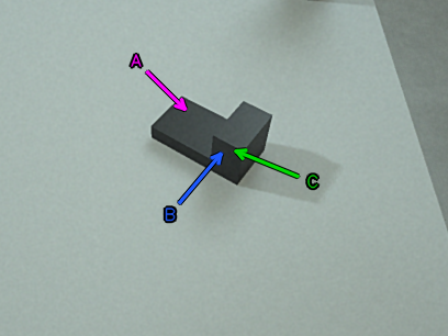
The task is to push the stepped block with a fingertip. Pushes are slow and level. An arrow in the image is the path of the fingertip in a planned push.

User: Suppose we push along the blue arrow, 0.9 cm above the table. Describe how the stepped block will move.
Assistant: It slides, and turns counterclockwise by about 40° (seen from above).
